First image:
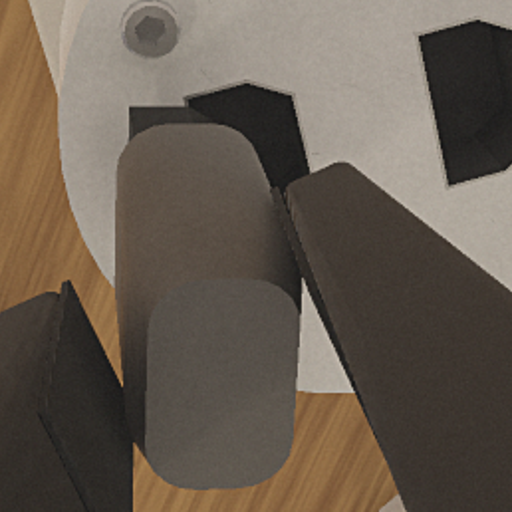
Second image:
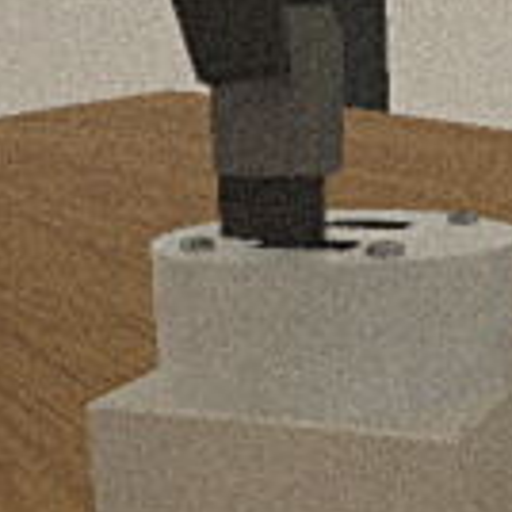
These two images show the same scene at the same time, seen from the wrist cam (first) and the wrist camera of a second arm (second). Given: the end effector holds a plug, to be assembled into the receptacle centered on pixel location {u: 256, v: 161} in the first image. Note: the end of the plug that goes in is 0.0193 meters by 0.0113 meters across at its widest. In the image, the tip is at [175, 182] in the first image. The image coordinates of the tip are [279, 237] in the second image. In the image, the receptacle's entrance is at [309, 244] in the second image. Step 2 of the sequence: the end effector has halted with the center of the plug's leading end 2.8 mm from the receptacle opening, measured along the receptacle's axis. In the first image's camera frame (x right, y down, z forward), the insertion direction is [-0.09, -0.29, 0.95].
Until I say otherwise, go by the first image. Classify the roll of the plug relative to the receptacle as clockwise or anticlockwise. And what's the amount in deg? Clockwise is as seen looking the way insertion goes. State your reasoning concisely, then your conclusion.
Across its tip, its midline runs from [127, 182] to [223, 181]
Matched to the receptacle, that would run from [129, 194] to [222, 169]
So it's rolled about 16° clockwise
Final answer: clockwise, 16°
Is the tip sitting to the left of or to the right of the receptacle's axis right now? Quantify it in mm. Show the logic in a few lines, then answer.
Tip at [175, 182], receptacle at [256, 161]
Gap along the axis ≈ 2.8 mm
Pushed straight in, it lands at [173, 172]
Its miss has a component of 82.1 px to the left
Scale that way ≈ 8.33 px/mm
Offset = 82.1 / 8.33 = 9.9 mm
Final answer: left, 9.9 mm
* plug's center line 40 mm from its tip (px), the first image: [219, 375]
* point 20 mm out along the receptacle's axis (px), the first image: [286, 236]
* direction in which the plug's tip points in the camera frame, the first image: [-0.09, -0.29, 0.95]
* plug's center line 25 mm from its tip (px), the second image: [275, 101]
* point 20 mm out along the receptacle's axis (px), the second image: [307, 139]
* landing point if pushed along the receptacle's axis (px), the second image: [279, 252]
